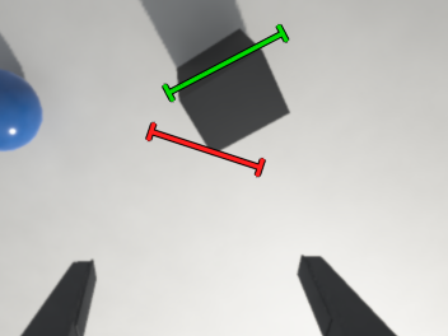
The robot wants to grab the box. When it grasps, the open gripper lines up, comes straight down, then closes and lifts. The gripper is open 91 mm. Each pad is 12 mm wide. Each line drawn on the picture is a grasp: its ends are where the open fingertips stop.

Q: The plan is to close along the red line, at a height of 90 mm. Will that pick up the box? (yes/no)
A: no
